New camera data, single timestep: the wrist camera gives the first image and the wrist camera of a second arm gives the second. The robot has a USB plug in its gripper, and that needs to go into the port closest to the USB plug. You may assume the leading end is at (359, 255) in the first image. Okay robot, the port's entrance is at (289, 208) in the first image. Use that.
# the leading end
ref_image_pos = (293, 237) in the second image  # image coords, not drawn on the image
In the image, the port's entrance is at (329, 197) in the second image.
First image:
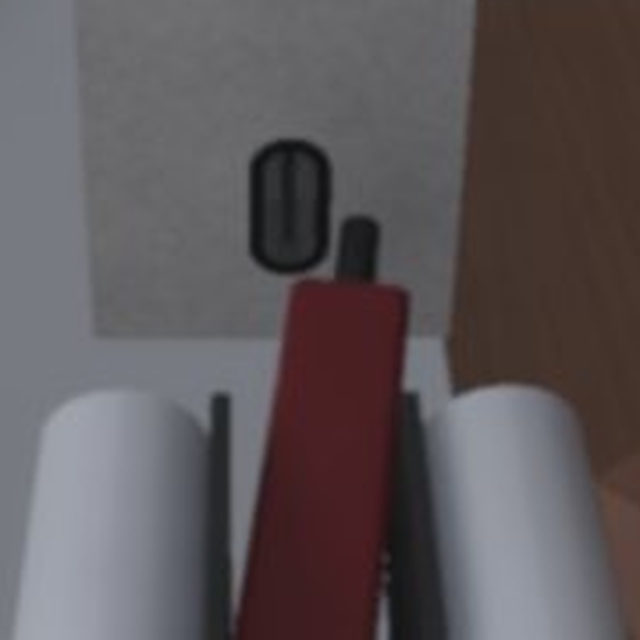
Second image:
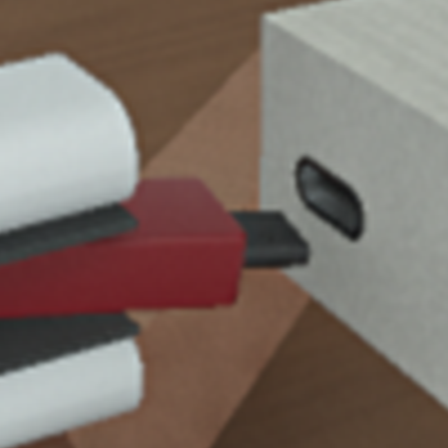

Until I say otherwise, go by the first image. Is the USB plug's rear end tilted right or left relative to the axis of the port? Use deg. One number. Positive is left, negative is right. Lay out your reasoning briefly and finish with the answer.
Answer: Leading end at (359, 255)
20 mm back along its center line: (325, 521)
If it were straight, that would be at (379, 482)
The difference has a component of 56.1 px left
At about 18.59 px/mm, that's 56.1 / 18.59 = 3.0 mm
Its rear end leans asin(3.0 / 20) = 9° that way, so its leading end points right
So: 9
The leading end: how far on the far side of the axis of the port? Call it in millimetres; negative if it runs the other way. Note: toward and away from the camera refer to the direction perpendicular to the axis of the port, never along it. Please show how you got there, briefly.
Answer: The first image: leading end at (359, 255), port at (289, 208)
The second image: leading end at (293, 237), port at (329, 197)
Let g be the gap along the axis, d the offset away from the first image's camera, and s the offset to the right in the first image
s ≈ 4.2 mm
In the first image it looks 3.2 mm out along the axis: 0.6 g + 0.8 d - 0.03 s = 3.2
In the second image it looks 3.9 mm out along the axis: 0.87 g + 0.44 d + 0.23 s = 3.9
Solving: g = 2.0 mm, d = 2.6 mm
So: 2.6
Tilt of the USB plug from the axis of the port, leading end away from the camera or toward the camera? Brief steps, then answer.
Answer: If it were straight, the USB plug would be seen about 39° from end-on
It's seen about 50° from end-on
Its rear end leans 50 - 39 = 11° away from the camera, so its leading end points toward the camera
So: Toward
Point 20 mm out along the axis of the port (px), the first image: (297, 428)
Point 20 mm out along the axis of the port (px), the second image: (122, 253)
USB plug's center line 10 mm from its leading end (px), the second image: (186, 241)
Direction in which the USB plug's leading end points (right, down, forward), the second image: [0.97, -0.04, 0.23]
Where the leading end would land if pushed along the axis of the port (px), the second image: (314, 232)
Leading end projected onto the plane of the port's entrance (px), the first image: (357, 234)
